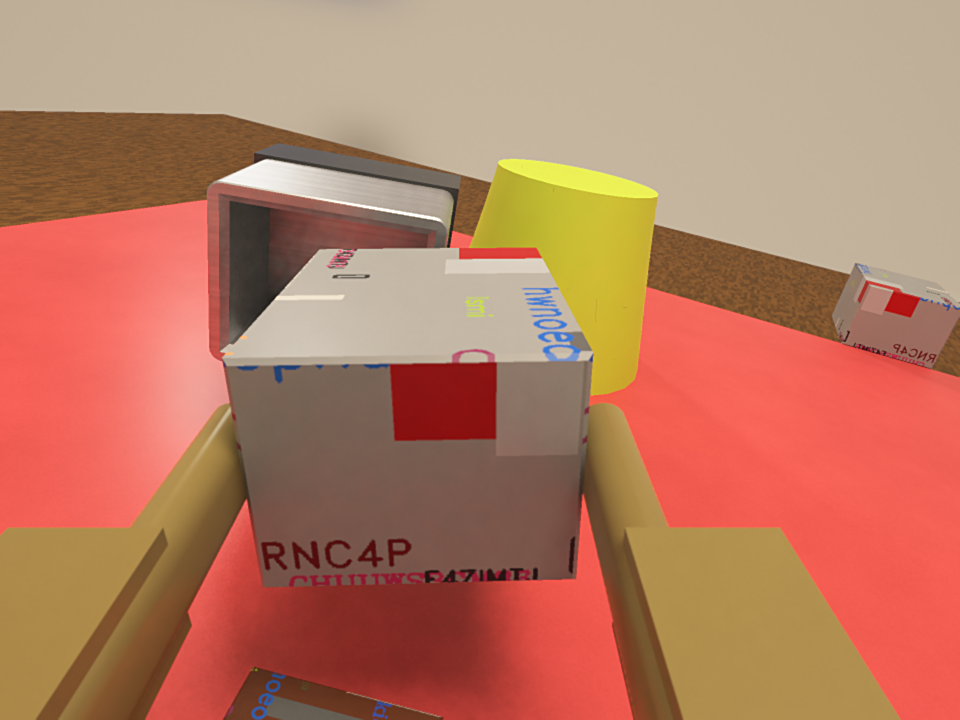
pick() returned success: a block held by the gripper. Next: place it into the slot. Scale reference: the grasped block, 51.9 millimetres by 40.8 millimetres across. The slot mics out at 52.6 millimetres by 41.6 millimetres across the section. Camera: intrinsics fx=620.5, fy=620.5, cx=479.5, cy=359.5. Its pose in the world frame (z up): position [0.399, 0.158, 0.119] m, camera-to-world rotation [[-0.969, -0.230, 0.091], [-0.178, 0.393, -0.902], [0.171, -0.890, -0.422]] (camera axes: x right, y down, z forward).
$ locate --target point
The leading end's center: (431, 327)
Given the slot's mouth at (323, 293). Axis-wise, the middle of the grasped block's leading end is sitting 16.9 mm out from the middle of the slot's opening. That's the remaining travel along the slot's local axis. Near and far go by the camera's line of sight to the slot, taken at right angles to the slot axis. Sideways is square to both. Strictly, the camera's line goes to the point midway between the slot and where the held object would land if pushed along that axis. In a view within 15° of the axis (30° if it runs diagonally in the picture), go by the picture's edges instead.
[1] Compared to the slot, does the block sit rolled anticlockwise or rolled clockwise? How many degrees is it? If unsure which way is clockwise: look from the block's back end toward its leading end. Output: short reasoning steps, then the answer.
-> Across its leading end, its midline runs from (332, 328) to (529, 326)
Matched to the slot, that would run from (332, 312) to (528, 341)
So it's rolled about 10° anticlockwise
Answer: 10 degrees anticlockwise

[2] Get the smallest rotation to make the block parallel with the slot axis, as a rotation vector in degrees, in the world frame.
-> [-3, -1, -1]

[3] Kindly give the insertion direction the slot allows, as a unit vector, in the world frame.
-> [0.18, -0.98, 0.00]

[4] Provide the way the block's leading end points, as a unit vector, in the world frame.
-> [0.21, -0.98, -0.05]

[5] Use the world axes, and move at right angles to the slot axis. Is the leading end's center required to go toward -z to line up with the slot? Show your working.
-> Move to the right ≈ -29.3 mm, along [-0.95, -0.18, -0.26]
Move further from the camera ≈ 10.3 mm, along [0.26, 0.05, -0.97]
z: -29.3 × -0.26 + 10.3 × -0.97 = -2.4 mm
Answer: Yes

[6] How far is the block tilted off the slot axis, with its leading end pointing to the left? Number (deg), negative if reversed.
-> +1

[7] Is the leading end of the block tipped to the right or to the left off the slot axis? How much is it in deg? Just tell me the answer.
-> 1 degree left

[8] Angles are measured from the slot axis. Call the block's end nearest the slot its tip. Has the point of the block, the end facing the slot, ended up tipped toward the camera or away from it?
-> Away from it

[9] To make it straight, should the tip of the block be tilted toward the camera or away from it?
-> The tip should be tilted 3° toward the camera.

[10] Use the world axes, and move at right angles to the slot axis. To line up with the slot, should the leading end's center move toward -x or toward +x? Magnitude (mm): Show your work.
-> Move to the right ≈ -29.3 mm, along [-0.95, -0.18, -0.26]
Move further from the camera ≈ 10.3 mm, along [0.26, 0.05, -0.97]
x: -29.3 × -0.95 + 10.3 × 0.26 = 30.5 mm
Answer: 30.5 mm +x

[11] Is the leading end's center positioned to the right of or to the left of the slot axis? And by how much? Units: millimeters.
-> 29.3 mm right

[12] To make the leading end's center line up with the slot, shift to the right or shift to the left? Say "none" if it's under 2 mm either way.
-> Left

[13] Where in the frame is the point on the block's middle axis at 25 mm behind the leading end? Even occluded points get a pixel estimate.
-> (427, 366)

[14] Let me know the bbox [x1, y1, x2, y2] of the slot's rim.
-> [226, 202, 428, 374]

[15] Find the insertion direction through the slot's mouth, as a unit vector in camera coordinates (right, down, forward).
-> [0.00, -0.43, 0.90]

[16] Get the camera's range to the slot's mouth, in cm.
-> 17.8 cm

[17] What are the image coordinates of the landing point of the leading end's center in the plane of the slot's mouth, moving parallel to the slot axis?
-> (435, 304)

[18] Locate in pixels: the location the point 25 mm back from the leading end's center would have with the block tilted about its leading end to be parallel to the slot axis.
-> (423, 371)

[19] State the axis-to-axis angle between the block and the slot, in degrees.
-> 3
